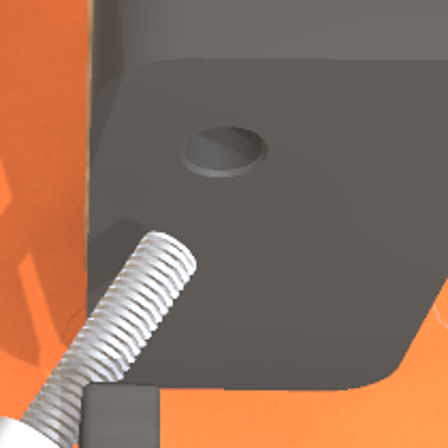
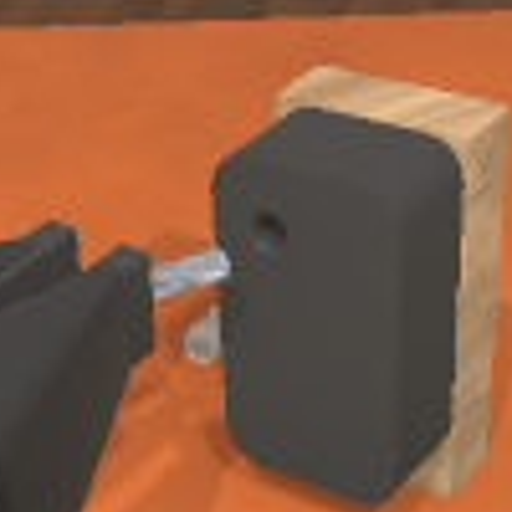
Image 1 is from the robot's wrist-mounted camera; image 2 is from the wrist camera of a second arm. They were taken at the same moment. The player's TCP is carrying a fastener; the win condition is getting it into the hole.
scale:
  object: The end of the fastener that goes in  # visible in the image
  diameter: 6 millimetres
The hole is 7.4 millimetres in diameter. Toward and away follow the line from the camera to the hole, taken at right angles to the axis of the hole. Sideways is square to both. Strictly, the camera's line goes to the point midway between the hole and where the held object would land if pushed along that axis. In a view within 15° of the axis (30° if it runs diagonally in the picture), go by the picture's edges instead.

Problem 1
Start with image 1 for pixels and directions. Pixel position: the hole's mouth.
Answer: [223, 152]
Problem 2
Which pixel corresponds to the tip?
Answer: [171, 251]
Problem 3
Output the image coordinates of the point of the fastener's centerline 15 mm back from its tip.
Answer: [85, 377]
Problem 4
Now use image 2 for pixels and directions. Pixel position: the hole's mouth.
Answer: [269, 233]
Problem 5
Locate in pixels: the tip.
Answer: [222, 262]
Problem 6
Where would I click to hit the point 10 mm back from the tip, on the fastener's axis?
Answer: [171, 278]
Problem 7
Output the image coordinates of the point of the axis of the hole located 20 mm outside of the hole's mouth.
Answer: [206, 282]
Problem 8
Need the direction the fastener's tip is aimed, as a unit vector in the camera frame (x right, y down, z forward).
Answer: [0.92, -0.33, 0.23]
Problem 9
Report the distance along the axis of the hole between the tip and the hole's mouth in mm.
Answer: 8.5 mm
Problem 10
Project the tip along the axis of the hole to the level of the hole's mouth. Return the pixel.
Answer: [249, 242]
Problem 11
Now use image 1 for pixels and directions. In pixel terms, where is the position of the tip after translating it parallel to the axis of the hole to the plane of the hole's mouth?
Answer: [171, 171]
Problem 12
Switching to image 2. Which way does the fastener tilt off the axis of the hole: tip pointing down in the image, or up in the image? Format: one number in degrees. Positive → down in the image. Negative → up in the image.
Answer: 20
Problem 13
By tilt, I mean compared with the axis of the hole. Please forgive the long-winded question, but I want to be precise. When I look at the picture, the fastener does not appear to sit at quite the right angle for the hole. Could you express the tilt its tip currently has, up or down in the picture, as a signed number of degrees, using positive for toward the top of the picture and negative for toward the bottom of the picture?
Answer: -20°
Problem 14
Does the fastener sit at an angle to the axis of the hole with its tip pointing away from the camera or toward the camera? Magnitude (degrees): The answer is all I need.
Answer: toward, 25°
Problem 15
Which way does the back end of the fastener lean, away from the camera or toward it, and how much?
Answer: Away from the camera, 25 degrees.
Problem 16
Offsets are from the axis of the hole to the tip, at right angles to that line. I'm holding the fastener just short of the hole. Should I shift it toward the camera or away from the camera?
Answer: I should shift it toward the camera.
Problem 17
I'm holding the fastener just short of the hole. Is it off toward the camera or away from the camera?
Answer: It's off away from the camera.
